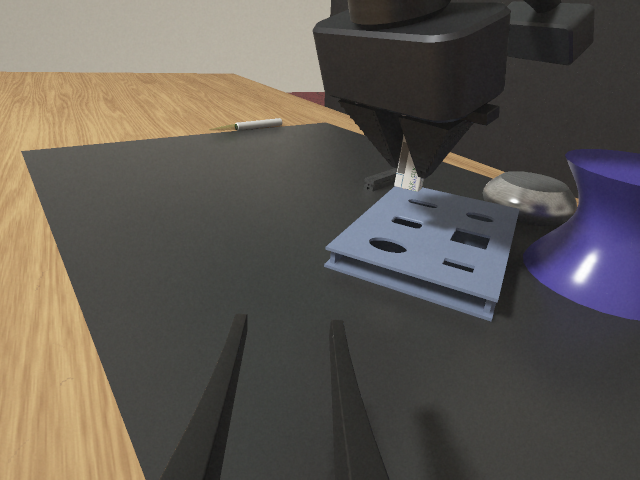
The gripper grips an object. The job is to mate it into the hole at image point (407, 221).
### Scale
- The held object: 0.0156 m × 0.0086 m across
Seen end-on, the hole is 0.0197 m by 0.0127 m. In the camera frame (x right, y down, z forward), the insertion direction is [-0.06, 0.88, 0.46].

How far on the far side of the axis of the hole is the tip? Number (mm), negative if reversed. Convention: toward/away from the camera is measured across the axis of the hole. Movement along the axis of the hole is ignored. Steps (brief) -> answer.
Tip at [407, 187], hole at [407, 221]
Gap along the axis ≈ 29.2 mm
Pushed straight in, it lands at [400, 229]
Its miss has a component of 8.9 px towards the camera
Scale that way ≈ 0.62 px/mm
Offset = 8.9 / 0.62 = 14.4 mm
Final answer: -14.4
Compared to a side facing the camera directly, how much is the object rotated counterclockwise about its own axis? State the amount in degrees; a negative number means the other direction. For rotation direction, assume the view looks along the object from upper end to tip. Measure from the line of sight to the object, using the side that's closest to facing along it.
-13
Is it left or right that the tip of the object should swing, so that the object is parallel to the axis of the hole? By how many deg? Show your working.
Tip at [407, 187]
10 mm back along its center line: [411, 171]
If it were straight, that would be at [410, 171]
The difference has a component of 0.4 px right
At about 1.69 px/mm, that's 0.4 / 1.69 = 0.2 mm
Its upper end leans asin(0.2 / 10) = 1° that way, so its tip points left
Final answer: Right, 1°
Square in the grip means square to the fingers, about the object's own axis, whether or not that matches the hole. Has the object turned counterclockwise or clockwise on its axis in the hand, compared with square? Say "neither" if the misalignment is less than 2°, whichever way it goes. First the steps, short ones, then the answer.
Across its tip, its midline runs from [395, 184] to [420, 190]
Square in the fingers, that would run from [398, 183] to [417, 191]
So it's rolled about 25° counterclockwise
Final answer: Counterclockwise
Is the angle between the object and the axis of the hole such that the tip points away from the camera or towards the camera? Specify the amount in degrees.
Towards, 2°
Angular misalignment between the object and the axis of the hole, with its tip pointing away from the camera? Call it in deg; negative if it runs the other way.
-2
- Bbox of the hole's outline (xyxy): [390, 215, 424, 229]
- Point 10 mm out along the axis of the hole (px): [410, 208]
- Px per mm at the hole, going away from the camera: 0.6
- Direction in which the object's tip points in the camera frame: [-0.09, 0.89, 0.44]
